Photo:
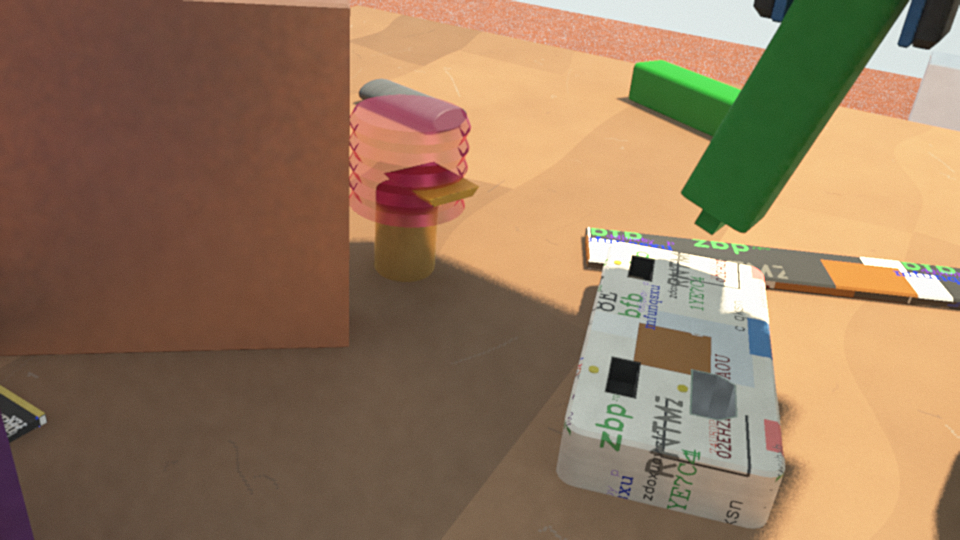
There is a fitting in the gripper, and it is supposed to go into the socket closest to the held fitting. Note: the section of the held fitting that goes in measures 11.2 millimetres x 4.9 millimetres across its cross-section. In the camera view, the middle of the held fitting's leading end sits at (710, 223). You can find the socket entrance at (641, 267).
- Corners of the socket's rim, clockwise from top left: (632, 254), (654, 259), (651, 281), (628, 276)
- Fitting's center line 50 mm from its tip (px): (841, 17)
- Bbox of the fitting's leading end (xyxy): [694, 212, 726, 235]
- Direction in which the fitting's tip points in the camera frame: [-0.36, 0.77, 0.53]
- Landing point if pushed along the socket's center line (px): (697, 278)
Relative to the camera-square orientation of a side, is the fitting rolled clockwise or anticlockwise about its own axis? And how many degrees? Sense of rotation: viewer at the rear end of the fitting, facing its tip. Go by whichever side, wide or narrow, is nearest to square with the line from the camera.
Clockwise, 8.1 degrees
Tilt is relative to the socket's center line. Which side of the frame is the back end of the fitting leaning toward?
Right
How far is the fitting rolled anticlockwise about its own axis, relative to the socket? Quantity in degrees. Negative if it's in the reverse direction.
-20.5
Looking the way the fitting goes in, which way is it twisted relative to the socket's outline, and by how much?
Clockwise, 20.5°
